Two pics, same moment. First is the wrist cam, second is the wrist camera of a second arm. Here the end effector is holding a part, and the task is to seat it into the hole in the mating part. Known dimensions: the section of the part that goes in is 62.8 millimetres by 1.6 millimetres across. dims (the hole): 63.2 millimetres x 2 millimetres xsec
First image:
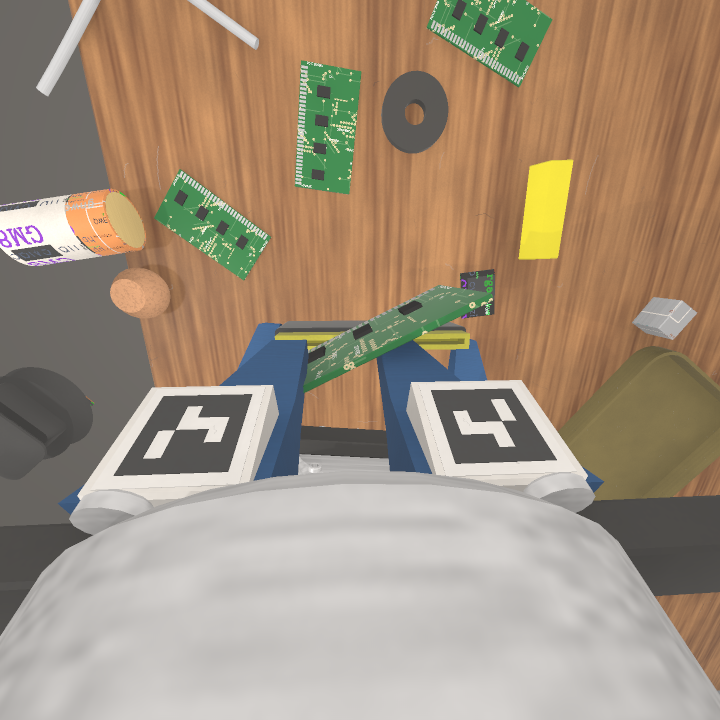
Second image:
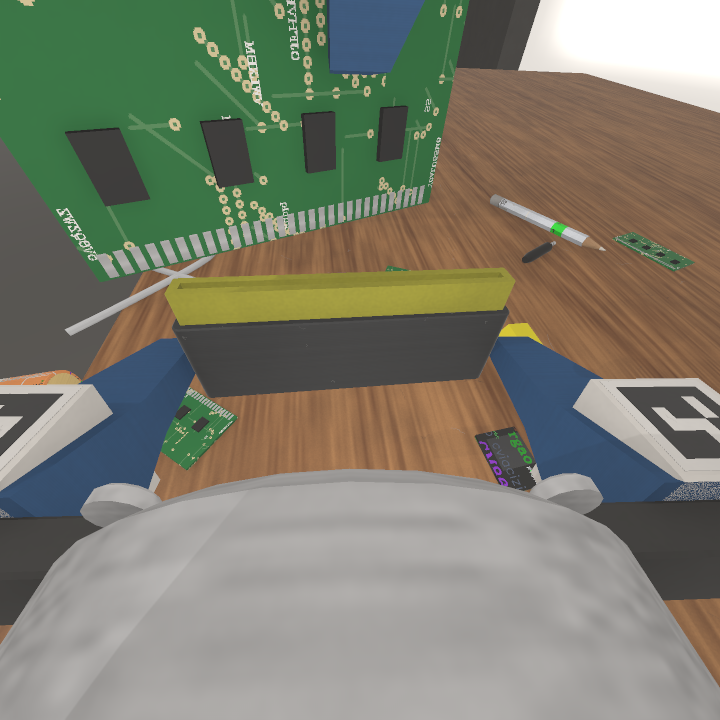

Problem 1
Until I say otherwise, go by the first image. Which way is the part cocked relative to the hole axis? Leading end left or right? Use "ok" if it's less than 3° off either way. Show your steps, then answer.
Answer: Leading end at [347, 333]
30 mm back along its center line: [351, 360]
If it were straight, that would be at [350, 354]
The difference has a component of 0.8 px right
At about 4.56 px/mm, that's 0.8 / 4.56 = 0.2 mm
Its tail end leans asin(0.2 / 30) = 0° that way
Answer: ok

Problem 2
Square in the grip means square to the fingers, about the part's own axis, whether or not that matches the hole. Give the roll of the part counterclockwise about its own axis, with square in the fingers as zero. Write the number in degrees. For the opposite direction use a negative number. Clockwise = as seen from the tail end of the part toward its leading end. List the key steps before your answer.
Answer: Across its leading end, its midline runs from [263, 375] to [436, 288]
Square in the fingers, that would run from [249, 334] to [442, 331]
So it's rolled about 26° counterclockwise
Answer: 26

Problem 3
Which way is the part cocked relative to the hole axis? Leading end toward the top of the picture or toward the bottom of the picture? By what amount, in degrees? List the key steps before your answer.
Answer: Leading end at [347, 333]
30 mm back along its center line: [351, 360]
If it were straight, that would be at [350, 354]
The difference has a component of 5.8 px toward the bottom of the picture
At about 4.43 px/mm, that's 5.8 / 4.43 = 1.3 mm
Its tail end leans asin(1.3 / 30) = 2° that way, so its leading end points toward the top of the picture
Answer: Up, 2°

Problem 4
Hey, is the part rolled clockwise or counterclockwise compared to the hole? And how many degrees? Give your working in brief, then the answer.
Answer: Across its leading end, its midline runs from [263, 375] to [436, 288]
Matched to the hole, that would run from [249, 334] to [442, 331]
So it's rolled about 26° counterclockwise
Answer: Counterclockwise, 26°

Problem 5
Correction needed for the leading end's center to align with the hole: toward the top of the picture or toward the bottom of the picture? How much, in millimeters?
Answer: Down, 4.5 mm
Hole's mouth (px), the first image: [374, 342]
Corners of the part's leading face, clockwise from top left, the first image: [262, 373], [435, 286], [437, 291], [264, 377]
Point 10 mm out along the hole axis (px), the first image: [377, 348]
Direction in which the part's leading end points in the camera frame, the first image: [-0.06, -0.28, 0.96]
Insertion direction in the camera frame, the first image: [-0.06, -0.24, 0.97]
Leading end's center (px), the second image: [298, 232]
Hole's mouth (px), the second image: [349, 280]
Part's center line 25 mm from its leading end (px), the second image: [277, 36]
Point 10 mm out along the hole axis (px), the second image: [349, 228]
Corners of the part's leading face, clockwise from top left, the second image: [108, 275], [420, 201], [425, 203], [109, 281]
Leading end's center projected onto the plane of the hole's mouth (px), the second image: [302, 269]
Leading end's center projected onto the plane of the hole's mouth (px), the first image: [347, 329]
